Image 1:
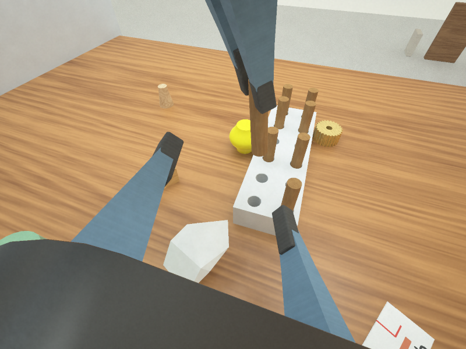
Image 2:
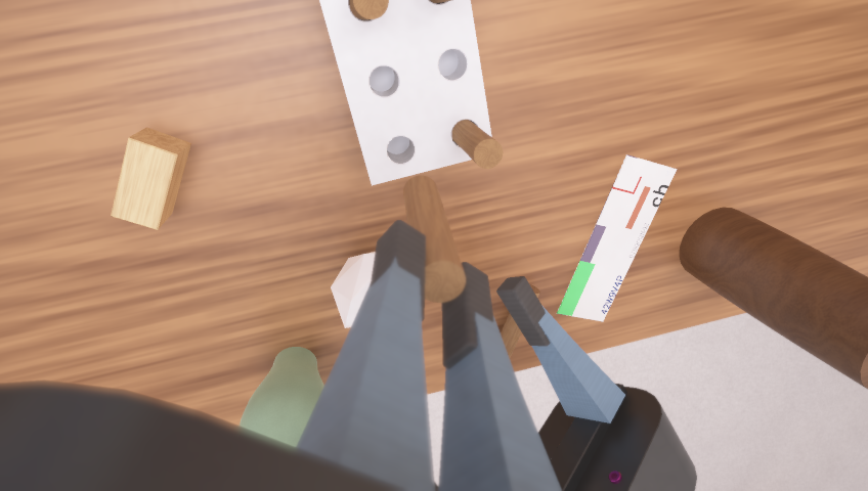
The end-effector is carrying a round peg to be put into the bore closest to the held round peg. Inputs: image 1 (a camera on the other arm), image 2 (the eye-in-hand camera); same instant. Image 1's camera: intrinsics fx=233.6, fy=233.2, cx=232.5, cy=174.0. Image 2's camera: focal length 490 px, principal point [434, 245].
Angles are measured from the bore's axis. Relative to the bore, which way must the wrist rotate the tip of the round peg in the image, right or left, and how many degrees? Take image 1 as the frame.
Left, 5 degrees

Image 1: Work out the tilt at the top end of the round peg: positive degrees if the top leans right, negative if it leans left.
-5°

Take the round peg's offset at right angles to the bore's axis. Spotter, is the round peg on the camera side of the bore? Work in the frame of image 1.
No

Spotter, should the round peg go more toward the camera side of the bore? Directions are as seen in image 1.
Yes

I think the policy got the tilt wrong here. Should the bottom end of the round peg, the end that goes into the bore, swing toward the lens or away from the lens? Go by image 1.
toward

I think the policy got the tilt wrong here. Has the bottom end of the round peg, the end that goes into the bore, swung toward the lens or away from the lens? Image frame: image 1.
away
